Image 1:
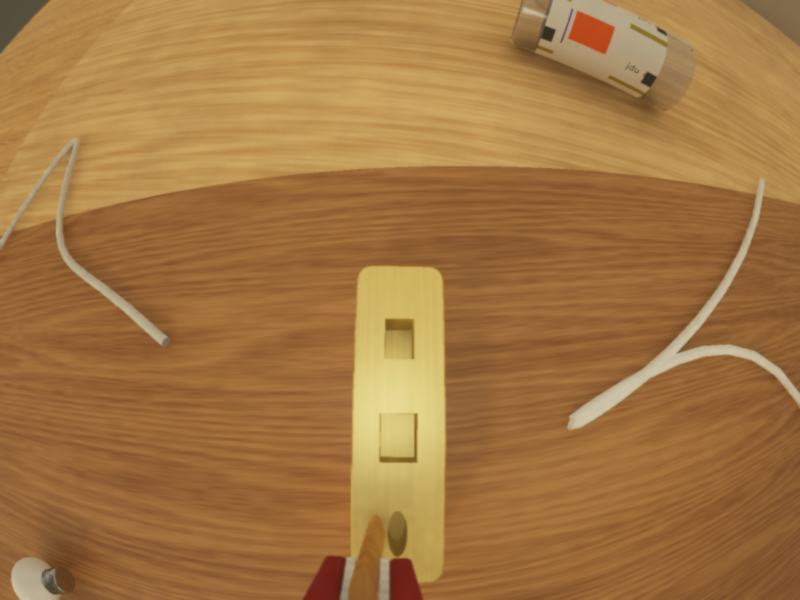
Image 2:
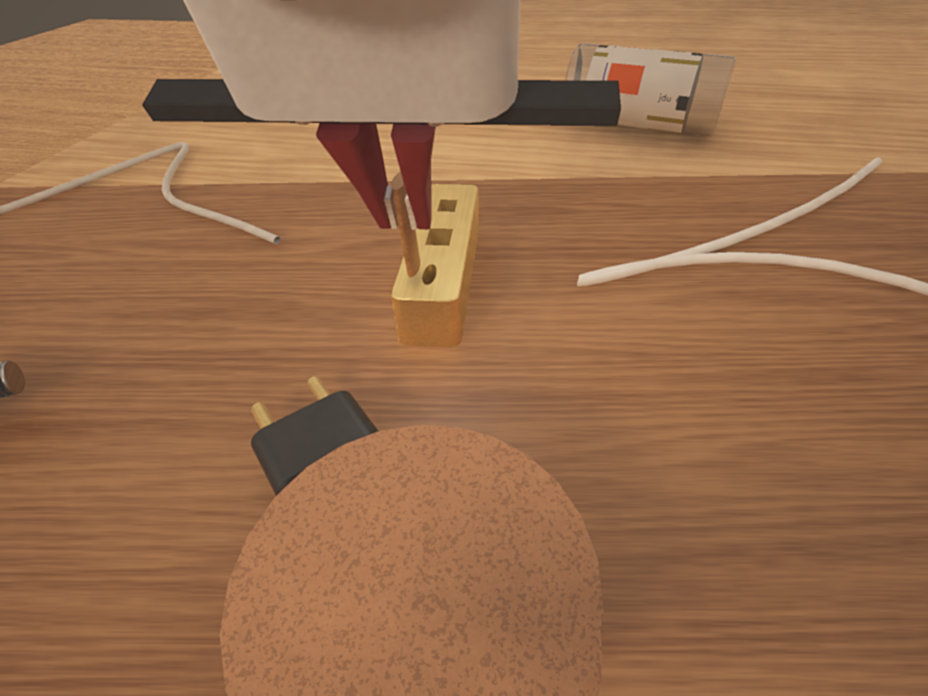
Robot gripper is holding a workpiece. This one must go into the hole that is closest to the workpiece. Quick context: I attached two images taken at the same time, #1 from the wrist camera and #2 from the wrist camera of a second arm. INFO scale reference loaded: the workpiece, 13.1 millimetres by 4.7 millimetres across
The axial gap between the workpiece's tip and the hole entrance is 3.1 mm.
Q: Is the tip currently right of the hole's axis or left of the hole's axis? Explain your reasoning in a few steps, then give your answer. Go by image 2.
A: Tip at [413, 266], hole at [429, 274]
Gap along the axis ≈ 3.1 mm
Pushed straight in, it lands at [414, 273]
Its miss has a component of 14.9 px left
Scale that way ≈ 2.68 px/mm
Offset = 14.9 / 2.68 = 5.6 mm
Final answer: Left
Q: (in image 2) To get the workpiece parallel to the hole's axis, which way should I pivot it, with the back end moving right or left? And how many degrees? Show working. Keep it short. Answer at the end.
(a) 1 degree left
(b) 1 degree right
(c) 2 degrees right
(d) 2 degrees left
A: Tip at [413, 266]
30 mm back along its center line: [401, 192]
If it were straight, that would be at [404, 191]
The difference has a component of 3.5 px left
At about 3.04 px/mm, that's 3.5 / 3.04 = 1.2 mm
Its back end leans asin(1.2 / 30) = 2° that way, so its tip points right
Final answer: c
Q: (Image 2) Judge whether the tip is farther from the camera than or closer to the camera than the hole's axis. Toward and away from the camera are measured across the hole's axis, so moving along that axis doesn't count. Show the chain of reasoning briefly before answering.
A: Image 2: tip at [413, 266], hole at [429, 274]
Image 1: tip at [375, 537], hole at [397, 534]
Let g be the gap along the axis, d the offset away from image 2's camera, and s the offset to the right in image 2
s ≈ -5.5 mm
In image 2 it looks 3.2 mm out along the axis: 0.82 g + 0.57 d + 0.01 s = 3.2
In image 1 it looks 0.5 mm out along the axis: 0.31 g - 0.94 d - 0.14 s = 0.5
Solving: g = 3.1 mm, d = 1.3 mm
Final answer: Farther
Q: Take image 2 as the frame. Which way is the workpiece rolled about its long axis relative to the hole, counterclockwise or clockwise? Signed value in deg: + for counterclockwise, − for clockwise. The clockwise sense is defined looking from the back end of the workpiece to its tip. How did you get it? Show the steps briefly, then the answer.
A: Across its tip, its midline runs from [407, 266] to [420, 266]
Matched to the hole, that would run from [407, 266] to [420, 266]
So it's rolled about 0°
Final answer: 0
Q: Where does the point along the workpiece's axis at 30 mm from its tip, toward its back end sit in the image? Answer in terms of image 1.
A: [364, 589]
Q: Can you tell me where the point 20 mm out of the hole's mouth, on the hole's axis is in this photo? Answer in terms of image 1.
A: [399, 561]
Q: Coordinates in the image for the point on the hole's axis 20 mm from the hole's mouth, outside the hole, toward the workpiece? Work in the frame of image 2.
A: [425, 226]
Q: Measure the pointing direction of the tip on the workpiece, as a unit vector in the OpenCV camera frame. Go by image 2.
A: [0.06, 0.72, 0.69]
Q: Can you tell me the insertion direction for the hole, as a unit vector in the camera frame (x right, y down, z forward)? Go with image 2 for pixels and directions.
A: [0.02, 0.73, 0.68]
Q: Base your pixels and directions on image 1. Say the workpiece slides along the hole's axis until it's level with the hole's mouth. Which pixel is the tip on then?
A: [375, 533]
